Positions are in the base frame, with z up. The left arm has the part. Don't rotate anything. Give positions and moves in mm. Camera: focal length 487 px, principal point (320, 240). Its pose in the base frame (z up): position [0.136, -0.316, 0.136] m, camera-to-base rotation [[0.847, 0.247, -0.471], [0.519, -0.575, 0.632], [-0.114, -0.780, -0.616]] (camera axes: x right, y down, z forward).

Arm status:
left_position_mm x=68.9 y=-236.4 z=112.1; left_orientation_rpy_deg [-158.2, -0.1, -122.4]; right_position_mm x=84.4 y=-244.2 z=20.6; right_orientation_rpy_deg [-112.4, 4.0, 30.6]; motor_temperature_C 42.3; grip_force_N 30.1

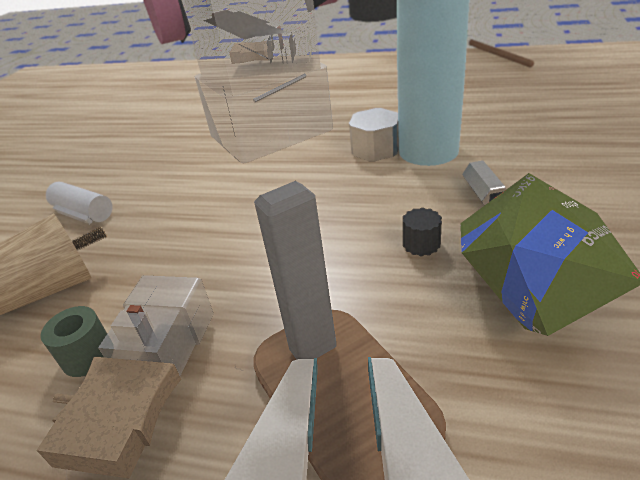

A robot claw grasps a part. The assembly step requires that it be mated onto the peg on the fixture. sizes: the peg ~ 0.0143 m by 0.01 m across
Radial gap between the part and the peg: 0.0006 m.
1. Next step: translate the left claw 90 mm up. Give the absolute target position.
x=68.9 y=-236.4 z=202.1
